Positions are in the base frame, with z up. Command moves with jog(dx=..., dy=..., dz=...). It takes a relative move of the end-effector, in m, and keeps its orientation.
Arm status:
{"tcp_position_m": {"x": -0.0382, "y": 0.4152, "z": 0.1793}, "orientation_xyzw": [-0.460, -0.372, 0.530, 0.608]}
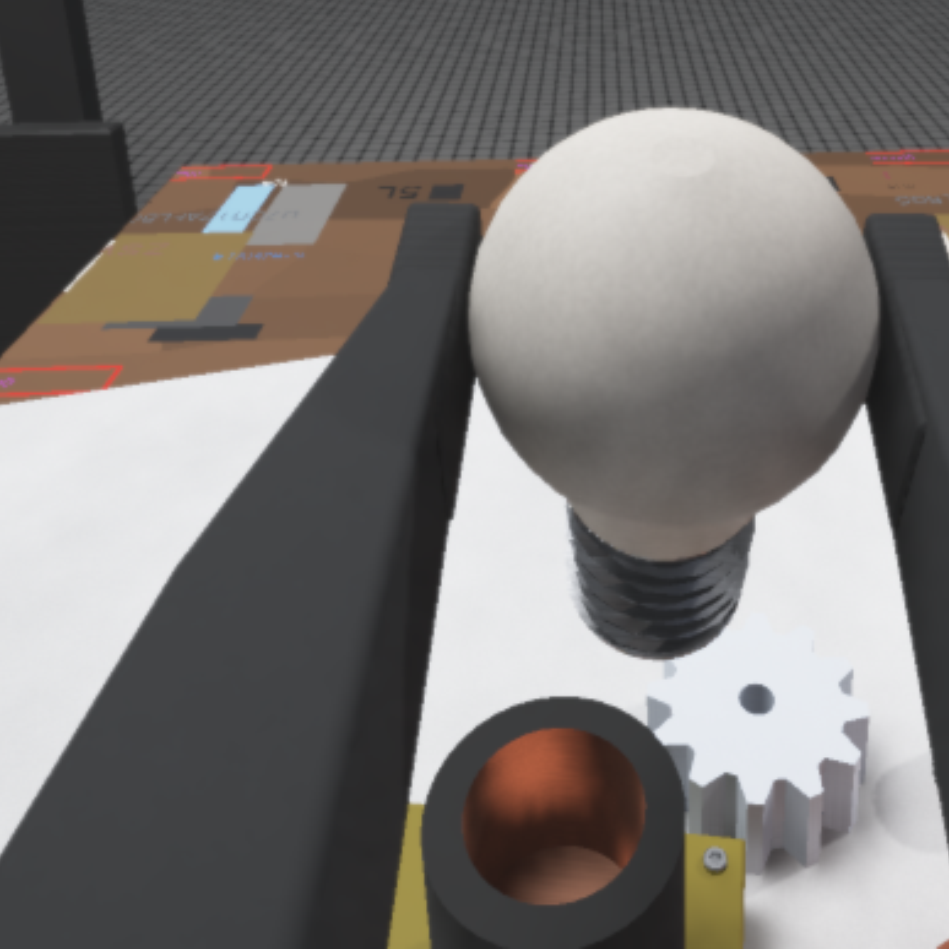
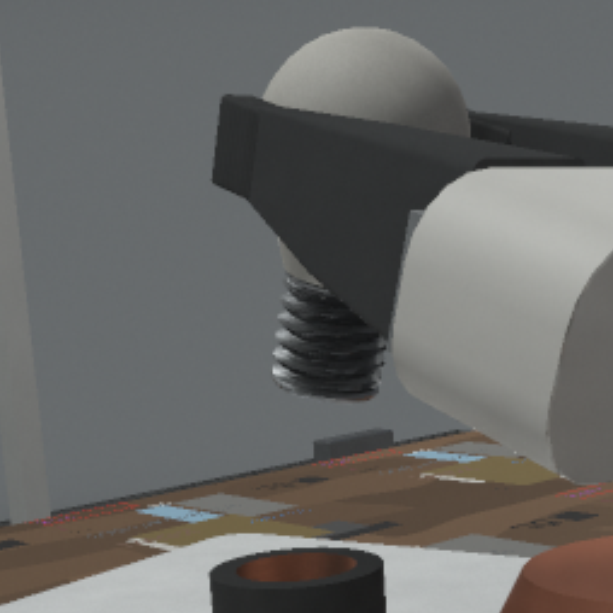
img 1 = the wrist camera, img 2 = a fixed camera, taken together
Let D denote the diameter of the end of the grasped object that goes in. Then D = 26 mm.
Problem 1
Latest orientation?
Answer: [-0.460, -0.372, 0.530, 0.608]
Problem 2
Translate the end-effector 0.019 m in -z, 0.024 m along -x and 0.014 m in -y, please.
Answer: jog(dx=-0.0240, dy=-0.0140, dz=-0.0190)
